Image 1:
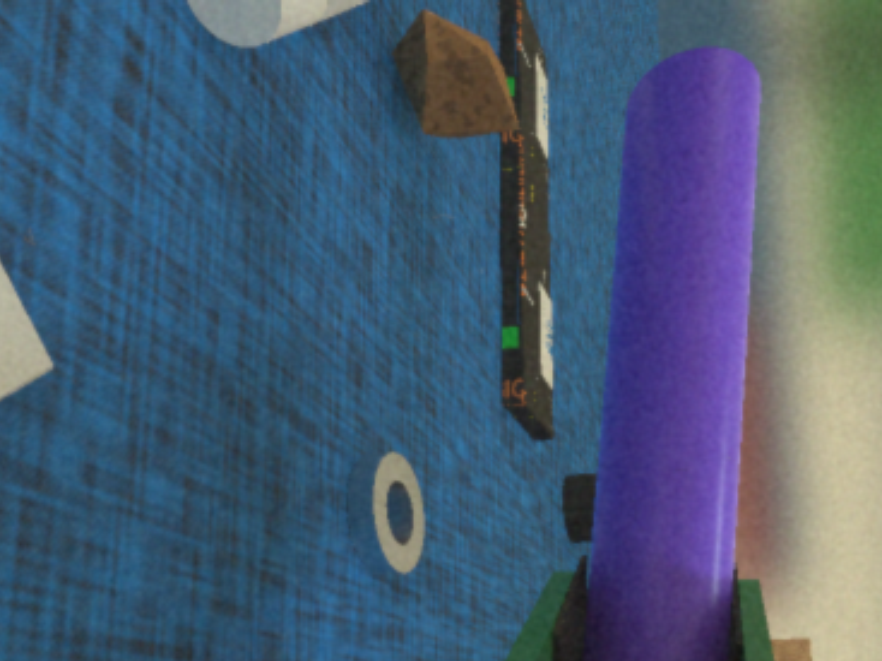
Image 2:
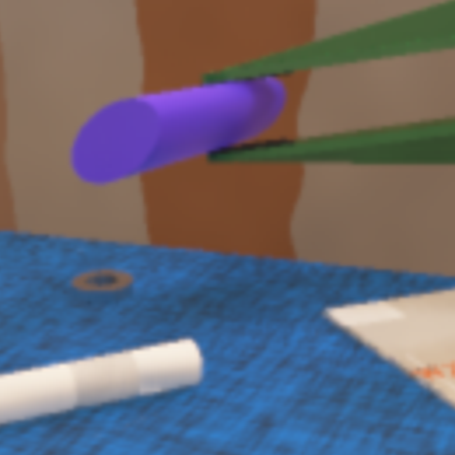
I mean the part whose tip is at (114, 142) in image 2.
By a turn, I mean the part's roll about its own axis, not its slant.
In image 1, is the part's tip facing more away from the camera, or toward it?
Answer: Away
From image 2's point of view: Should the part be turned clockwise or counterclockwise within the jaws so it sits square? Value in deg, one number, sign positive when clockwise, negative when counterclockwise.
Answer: 26
